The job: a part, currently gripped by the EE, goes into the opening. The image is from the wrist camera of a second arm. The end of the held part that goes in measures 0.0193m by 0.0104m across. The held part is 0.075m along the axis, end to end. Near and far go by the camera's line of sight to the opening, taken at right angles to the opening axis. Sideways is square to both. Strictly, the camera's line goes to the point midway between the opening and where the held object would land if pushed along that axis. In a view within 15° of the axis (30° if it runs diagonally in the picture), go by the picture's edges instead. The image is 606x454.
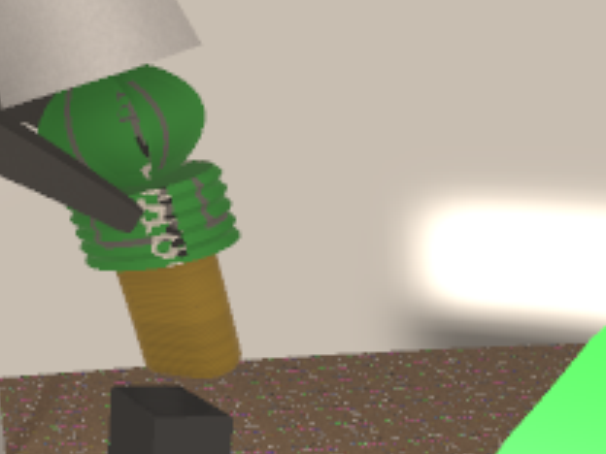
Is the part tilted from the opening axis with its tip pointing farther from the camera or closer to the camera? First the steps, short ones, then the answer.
If it were straight, the part would be seen about 80° from end-on
It's seen about 65° from end-on
Its tail end leans 80 - 65 = 15° closer to the camera, so its tip points farther from the camera
So: Farther

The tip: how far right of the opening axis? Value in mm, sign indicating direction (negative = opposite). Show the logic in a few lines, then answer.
Tip at [192, 361], opening at [168, 399]
Gap along the axis ≈ 5.2 mm
Pushed straight in, it lands at [191, 391]
Its miss has a component of 21.5 px right
Scale that way ≈ 5.81 px/mm
Offset = 21.5 / 5.81 = 3.7 mm
So: 3.7

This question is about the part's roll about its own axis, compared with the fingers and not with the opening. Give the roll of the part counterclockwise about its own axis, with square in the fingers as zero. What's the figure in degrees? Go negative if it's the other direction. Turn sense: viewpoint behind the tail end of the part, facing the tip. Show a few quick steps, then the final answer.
Across its tip, its midline runs from [154, 357] to [234, 367]
Square in the fingers, that would run from [144, 368] to [242, 355]
So it's rolled about 26° clockwise
So: -26

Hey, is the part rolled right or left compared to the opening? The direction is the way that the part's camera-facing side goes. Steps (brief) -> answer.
Across its tip, its midline runs from [154, 357] to [234, 367]
Matched to the opening, that would run from [172, 346] to [215, 379]
So it's rolled about 29° right
So: Right

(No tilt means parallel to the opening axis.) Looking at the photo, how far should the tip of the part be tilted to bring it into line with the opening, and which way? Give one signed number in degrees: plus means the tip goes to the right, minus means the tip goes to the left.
-17°

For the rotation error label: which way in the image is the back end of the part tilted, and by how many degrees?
Left, 17°

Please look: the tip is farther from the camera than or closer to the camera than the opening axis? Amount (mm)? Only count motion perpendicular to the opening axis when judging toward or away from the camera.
Farther, 8.1 mm

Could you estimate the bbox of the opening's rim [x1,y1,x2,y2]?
[129, 386, 211, 415]

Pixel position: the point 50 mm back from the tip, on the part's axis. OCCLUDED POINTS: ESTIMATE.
[100, 77]

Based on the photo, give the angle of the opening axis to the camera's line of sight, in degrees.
77°
